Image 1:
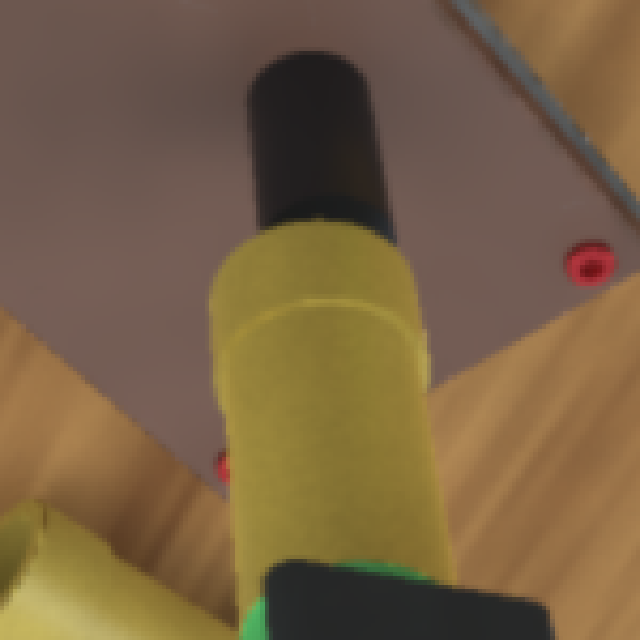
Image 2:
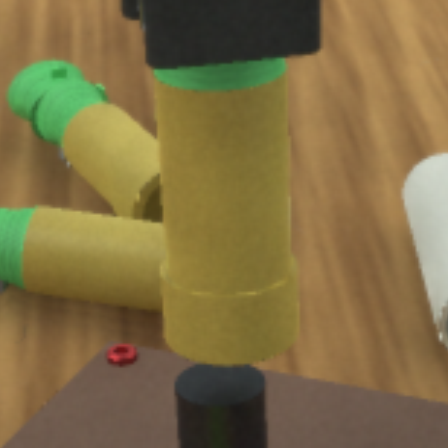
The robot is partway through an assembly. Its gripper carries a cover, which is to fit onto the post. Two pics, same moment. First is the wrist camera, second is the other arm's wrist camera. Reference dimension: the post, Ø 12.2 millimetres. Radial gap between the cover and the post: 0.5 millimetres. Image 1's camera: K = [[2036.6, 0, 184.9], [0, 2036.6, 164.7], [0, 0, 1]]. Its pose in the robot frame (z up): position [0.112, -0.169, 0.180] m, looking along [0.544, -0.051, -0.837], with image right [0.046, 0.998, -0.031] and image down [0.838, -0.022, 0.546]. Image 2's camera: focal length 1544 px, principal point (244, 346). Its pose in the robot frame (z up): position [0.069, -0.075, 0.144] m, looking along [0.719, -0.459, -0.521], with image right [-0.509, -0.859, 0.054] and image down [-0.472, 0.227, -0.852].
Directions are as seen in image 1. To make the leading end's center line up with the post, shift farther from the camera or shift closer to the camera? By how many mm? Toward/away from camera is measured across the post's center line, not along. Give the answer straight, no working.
0.6 mm farther
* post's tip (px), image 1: (328, 248)
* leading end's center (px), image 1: (312, 298)
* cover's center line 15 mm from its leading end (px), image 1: (326, 422)
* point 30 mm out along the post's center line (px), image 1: (361, 496)
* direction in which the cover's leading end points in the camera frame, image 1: [-0.03, -0.61, 0.79]
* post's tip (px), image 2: (220, 382)
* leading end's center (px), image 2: (232, 333)
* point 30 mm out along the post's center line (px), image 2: (209, 176)
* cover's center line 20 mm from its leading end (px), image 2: (225, 195)
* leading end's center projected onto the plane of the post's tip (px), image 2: (234, 379)
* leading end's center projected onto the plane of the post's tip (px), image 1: (306, 245)
